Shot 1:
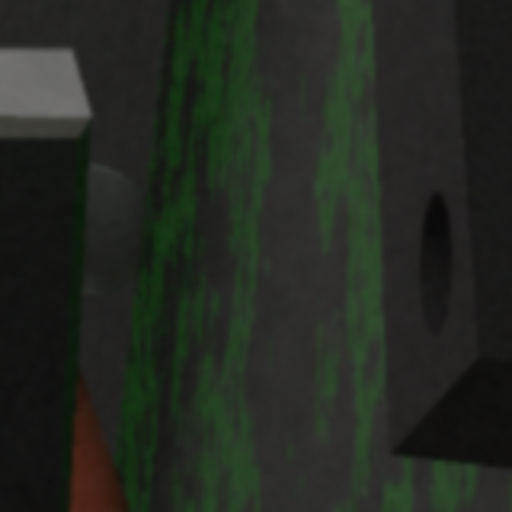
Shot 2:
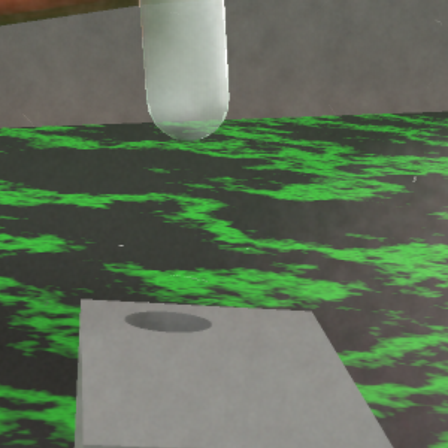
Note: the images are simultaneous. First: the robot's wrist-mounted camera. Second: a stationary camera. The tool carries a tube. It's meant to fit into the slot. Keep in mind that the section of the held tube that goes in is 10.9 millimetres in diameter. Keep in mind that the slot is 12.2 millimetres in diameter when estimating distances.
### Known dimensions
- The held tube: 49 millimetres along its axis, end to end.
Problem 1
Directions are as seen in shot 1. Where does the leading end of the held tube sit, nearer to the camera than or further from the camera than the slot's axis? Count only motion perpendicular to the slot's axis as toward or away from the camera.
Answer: Further
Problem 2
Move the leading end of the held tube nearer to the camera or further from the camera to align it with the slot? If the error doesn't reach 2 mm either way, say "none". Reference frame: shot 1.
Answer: none
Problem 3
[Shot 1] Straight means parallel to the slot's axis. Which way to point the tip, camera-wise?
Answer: Toward the camera.
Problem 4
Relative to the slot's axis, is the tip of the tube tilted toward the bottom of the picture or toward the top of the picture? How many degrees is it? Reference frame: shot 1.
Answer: Down, 8°
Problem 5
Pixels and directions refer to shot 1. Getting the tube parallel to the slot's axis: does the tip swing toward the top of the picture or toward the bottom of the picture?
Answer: Up
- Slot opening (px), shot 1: [435, 262]
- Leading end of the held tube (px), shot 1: [151, 244]
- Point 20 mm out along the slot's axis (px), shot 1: [209, 237]
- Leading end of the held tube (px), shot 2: [190, 139]
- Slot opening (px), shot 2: [168, 321]
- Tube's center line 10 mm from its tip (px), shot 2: [185, 64]
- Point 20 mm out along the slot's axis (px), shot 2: [177, 176]
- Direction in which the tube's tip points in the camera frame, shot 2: [0.04, 0.91, 0.40]
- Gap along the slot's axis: 25.0 mm
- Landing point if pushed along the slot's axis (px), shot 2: [179, 321]
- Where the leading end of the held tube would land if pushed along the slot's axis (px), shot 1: [432, 276]
